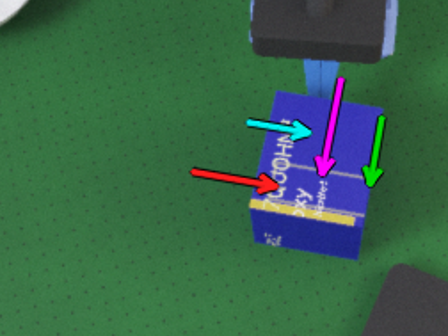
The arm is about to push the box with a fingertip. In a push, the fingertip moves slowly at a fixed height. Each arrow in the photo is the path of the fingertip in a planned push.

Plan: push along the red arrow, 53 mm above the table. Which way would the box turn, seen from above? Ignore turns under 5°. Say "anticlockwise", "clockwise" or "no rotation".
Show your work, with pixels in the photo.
The push goes from [193, 171] to [274, 186].
In the photo, it goes mostly right.
The center of mass is at [317, 176]. Projected to the push's height, it's at [317, 162].
The push's line passes below the center of mass.
Pushing right, below the center of mass, turns it counterclockwise.
Answer: anticlockwise
